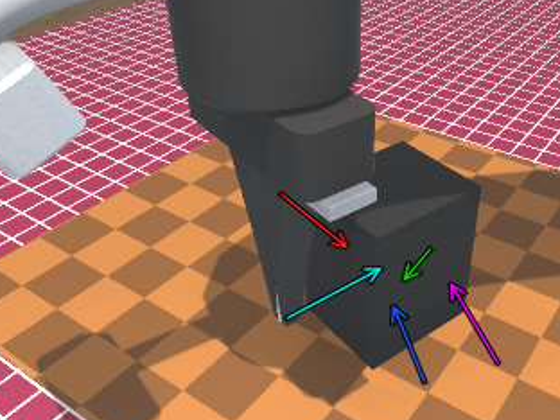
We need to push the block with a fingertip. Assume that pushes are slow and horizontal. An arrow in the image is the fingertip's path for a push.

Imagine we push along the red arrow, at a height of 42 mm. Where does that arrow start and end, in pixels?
From [281, 194] to [346, 246]

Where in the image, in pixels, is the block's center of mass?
[388, 251]

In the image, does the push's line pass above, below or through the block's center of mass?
Below it

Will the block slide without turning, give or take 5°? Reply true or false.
false
